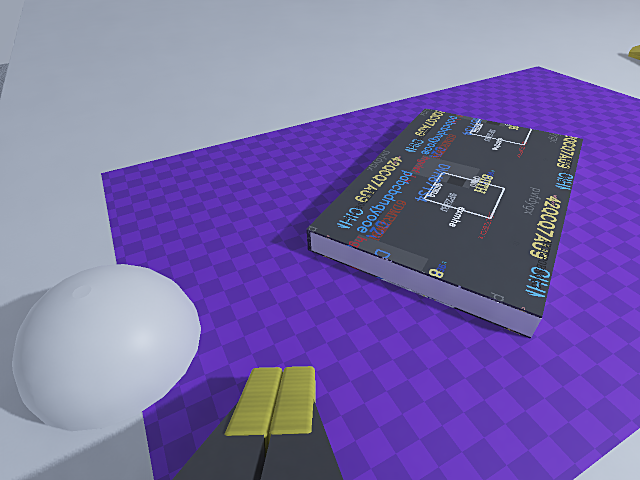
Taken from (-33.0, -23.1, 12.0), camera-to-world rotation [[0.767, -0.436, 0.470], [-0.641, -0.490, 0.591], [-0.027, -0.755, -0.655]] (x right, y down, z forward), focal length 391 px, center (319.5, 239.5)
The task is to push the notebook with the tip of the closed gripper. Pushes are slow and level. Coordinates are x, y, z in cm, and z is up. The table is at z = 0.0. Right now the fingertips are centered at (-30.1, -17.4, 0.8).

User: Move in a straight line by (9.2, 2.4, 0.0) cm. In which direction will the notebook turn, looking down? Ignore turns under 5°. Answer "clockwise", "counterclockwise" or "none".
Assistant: none

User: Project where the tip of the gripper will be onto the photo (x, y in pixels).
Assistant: (416, 222)
